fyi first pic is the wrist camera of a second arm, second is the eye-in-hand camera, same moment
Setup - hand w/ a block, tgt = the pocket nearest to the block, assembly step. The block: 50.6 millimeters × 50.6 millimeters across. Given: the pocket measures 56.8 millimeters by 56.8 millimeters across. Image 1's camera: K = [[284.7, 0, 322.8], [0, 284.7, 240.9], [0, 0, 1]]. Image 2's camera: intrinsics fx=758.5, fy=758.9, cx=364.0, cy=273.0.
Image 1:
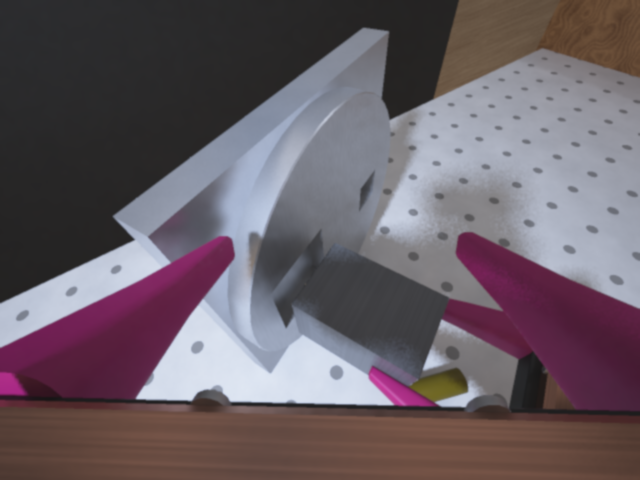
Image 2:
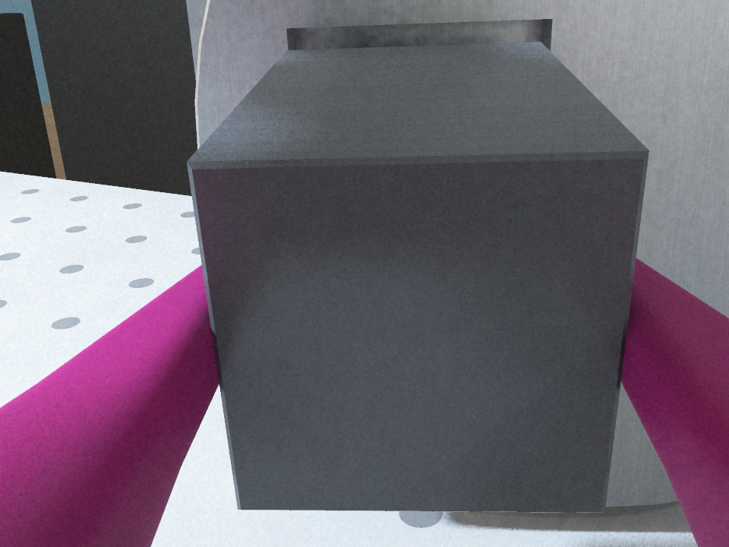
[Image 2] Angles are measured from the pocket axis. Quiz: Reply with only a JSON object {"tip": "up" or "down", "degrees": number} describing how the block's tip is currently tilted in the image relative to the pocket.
{"tip": "up", "degrees": 2.5}
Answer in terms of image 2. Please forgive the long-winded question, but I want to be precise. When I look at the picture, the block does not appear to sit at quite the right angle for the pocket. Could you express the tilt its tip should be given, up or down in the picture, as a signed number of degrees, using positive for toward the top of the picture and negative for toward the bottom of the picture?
-2.5°
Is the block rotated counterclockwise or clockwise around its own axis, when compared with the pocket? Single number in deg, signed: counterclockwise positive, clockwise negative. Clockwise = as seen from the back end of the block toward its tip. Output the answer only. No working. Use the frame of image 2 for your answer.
0.0
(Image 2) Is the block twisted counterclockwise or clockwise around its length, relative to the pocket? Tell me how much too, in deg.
0.0 degrees
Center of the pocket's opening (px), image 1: [302, 280]
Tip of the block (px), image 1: [315, 289]
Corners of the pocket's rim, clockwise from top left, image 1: [321, 227], [325, 270], [286, 328], [270, 294]
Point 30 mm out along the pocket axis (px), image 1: [340, 300]
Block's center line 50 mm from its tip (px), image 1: [381, 325]
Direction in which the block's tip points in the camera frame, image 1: [-0.86, -0.41, 0.31]
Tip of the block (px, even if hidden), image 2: [414, 167]
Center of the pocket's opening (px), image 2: [419, 154]
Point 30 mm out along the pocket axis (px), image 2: [421, 192]
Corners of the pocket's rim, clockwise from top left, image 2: [286, 28], [552, 18], [539, 267], [304, 270]
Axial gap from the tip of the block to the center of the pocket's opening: 11.3 mm
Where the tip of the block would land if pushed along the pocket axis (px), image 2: [413, 154]
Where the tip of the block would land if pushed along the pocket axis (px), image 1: [302, 282]
